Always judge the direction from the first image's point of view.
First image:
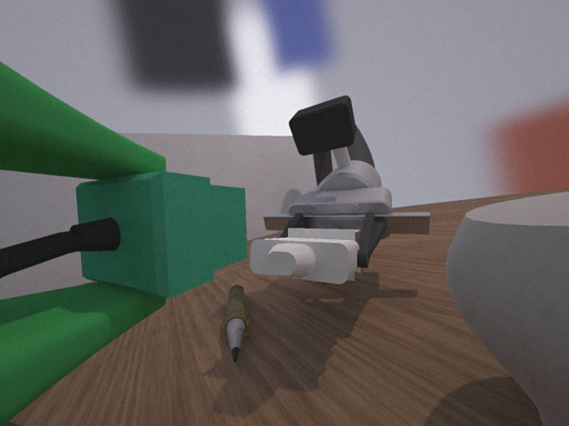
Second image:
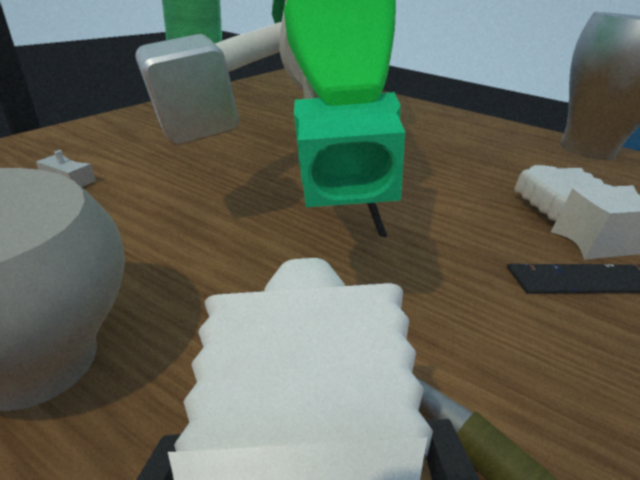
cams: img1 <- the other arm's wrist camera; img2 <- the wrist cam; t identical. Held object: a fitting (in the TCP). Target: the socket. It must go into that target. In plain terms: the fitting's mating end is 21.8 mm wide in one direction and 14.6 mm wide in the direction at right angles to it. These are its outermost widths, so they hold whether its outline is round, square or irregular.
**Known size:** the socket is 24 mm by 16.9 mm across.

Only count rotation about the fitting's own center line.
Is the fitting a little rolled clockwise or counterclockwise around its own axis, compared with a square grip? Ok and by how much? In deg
0 degrees
